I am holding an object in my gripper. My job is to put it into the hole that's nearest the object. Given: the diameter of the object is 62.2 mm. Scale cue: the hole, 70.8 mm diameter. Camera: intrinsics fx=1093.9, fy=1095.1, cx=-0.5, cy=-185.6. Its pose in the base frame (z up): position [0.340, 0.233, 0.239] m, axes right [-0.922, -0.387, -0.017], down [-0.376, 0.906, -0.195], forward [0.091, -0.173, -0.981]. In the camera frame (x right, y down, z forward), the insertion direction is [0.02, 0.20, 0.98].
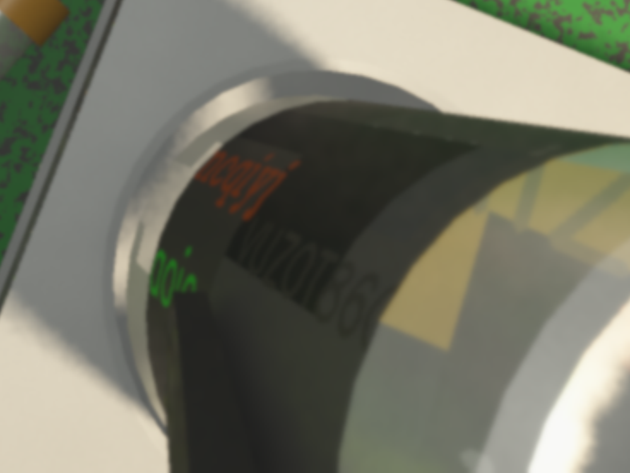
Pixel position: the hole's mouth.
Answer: (330, 292)
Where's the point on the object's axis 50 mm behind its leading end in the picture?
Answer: (476, 394)
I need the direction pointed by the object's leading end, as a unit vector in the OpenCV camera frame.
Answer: [-0.09, 0.20, 0.98]
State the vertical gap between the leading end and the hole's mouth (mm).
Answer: 4.4 mm
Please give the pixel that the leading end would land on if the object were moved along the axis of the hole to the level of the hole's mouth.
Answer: (307, 288)
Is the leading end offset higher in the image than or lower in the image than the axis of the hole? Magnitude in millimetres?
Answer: Higher, 0.5 mm
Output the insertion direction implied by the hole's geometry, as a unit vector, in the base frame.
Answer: [0.00, 0.00, -1.00]
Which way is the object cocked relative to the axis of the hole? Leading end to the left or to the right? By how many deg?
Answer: Left, 6°
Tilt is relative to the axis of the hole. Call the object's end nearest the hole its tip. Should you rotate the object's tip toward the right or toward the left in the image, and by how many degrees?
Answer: Toward the right, 6°
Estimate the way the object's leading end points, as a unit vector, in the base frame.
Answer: [0.10, 0.05, -0.99]
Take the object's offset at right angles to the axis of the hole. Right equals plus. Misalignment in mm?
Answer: -3.7 mm
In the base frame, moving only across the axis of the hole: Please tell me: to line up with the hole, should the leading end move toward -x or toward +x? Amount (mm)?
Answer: -x, 3.6 mm
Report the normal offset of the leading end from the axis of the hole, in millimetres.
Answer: 3.7 mm
